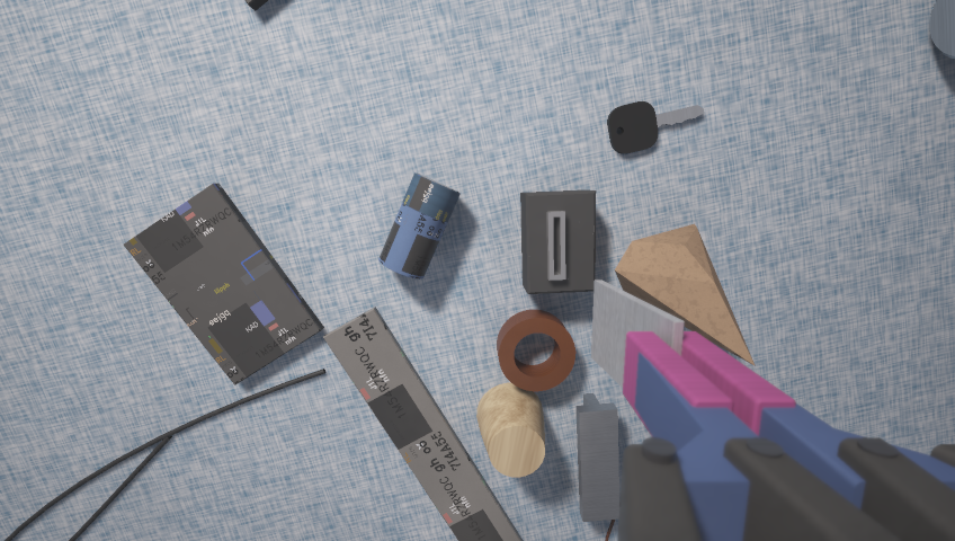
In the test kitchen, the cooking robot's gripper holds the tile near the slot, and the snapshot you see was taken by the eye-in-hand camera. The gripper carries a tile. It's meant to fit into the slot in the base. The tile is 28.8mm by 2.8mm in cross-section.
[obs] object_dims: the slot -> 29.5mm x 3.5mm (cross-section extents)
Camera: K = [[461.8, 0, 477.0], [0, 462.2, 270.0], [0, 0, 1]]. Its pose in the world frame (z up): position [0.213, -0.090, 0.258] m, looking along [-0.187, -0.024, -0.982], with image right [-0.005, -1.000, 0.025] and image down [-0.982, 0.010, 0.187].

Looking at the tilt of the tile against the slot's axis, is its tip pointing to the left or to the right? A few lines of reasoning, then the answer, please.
Tip at (596, 318)
20 mm back along its center line: (619, 336)
If it were straight, that would be at (613, 337)
The difference has a component of 5.9 px to the right
At about 3.1 px/mm, that's 5.9 / 3.1 = 1.9 mm
Its tail end leans asin(1.9 / 20) = 5° that way, so its tip points to the left
Final answer: left
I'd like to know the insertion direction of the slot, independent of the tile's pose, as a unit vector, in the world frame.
[0.00, 0.00, -1.00]
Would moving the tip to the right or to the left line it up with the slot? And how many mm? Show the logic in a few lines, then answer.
Tip at (596, 318), slot at (557, 246)
Gap along the axis ≈ 69.6 mm
Pushed straight in, it lands at (558, 279)
Its miss has a component of 2.3 px to the right
Scale that way ≈ 1.96 px/mm
Offset = 2.3 / 1.96 = 1.2 mm
Final answer: left, 1.2 mm
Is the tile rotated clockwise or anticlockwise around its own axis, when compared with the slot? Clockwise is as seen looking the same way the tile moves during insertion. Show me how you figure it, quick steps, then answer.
Across its tip, its midline runs from (594, 356) to (597, 279)
Matched to the slot, that would run from (595, 356) to (596, 280)
So it's rolled about 2° clockwise
Final answer: clockwise
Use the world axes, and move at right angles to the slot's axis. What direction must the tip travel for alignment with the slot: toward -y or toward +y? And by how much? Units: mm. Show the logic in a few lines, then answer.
Move to the right ≈ -1.1 mm, along [-0.01, -1.00, 0.00]
Move toward the bottom of the picture ≈ -17.0 mm, along [-1.00, 0.01, 0.00]
y: -1.1 × -1.0 + -17.0 × 0.01 = 0.9 mm
Final answer: +y, 0.9 mm
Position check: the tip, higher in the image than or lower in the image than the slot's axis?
lower
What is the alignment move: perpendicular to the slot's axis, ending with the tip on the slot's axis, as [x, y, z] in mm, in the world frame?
[17.0, 1.1, 0.0]
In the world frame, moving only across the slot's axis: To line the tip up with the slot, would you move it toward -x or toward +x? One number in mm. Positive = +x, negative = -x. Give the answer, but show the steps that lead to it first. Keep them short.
Move to the right ≈ -1.1 mm, along [-0.01, -1.00, 0.00]
Move toward the bottom of the picture ≈ -17.0 mm, along [-1.00, 0.01, 0.00]
x: -1.1 × -0.01 + -17.0 × -1.0 = 17.0 mm
Final answer: 17.0
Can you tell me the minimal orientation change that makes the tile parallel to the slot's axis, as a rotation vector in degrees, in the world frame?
[-6, -1, 0]
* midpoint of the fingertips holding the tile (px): (659, 363)
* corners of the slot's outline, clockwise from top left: (553, 217), (560, 216), (560, 275), (553, 275)
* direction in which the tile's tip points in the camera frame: [-0.12, -0.17, 0.98]
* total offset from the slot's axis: 17.0 mm
